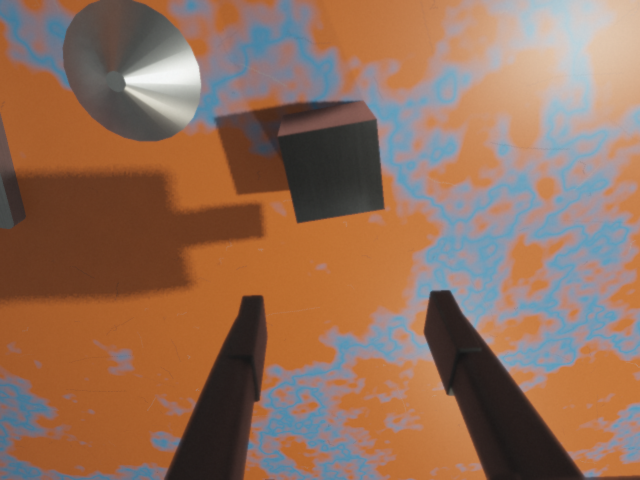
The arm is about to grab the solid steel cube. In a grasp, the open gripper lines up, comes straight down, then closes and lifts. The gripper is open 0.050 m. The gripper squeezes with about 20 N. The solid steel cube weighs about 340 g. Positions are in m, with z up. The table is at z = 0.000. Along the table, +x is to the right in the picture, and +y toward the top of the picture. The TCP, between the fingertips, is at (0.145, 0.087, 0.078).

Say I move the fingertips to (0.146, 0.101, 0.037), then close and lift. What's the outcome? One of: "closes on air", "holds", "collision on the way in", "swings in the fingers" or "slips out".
closes on air

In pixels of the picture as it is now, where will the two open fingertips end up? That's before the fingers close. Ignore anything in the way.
(276, 215) and (405, 213)

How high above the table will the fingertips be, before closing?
0.037 m
